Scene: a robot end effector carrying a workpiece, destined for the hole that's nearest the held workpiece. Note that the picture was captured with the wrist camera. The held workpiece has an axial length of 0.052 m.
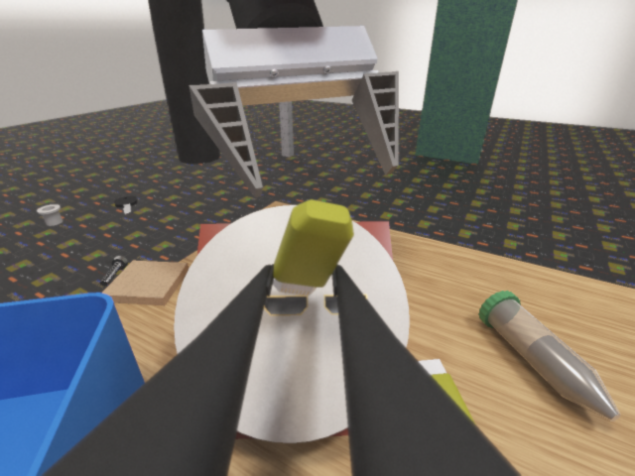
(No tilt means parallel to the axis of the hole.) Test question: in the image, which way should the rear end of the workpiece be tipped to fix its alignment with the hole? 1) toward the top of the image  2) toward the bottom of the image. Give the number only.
2
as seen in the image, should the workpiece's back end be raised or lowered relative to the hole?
it should be lowered.
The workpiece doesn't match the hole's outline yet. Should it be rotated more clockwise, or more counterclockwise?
It should be rotated more counterclockwise.
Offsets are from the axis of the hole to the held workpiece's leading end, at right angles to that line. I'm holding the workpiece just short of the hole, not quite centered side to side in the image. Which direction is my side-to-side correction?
Leftward.
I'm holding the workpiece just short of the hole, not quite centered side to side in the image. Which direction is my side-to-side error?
Rightward.
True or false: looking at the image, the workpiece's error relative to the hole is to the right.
True
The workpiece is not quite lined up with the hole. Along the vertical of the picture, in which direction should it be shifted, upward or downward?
Downward
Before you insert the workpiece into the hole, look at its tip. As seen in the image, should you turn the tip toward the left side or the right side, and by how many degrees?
The right side, 15.8 degrees
